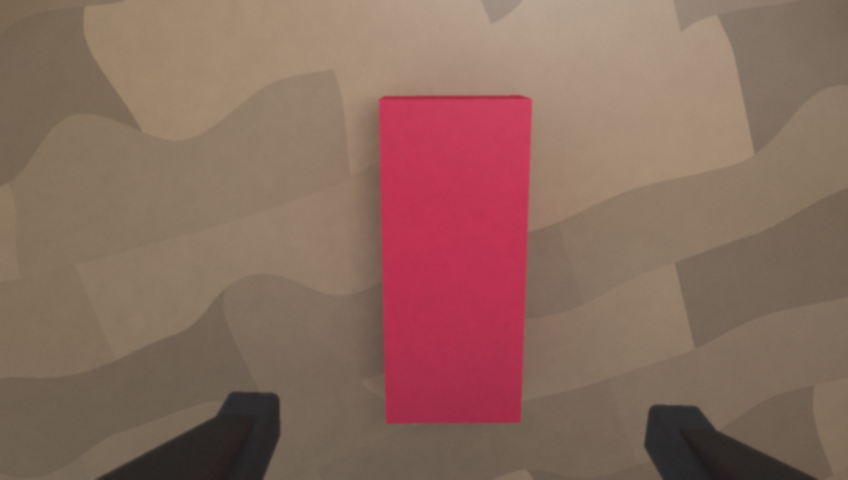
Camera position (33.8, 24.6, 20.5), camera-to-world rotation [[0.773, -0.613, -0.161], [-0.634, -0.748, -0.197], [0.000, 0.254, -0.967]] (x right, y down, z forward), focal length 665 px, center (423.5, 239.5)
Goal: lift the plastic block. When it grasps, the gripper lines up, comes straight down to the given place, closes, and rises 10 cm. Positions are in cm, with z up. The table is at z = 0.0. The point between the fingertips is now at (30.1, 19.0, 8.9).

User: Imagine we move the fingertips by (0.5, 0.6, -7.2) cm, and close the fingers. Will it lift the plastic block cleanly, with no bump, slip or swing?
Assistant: Yes.

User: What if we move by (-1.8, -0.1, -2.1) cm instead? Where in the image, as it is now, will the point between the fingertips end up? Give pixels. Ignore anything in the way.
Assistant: (399, 420)

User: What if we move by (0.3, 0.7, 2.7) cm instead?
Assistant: (463, 471)

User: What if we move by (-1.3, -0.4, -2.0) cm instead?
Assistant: (425, 420)
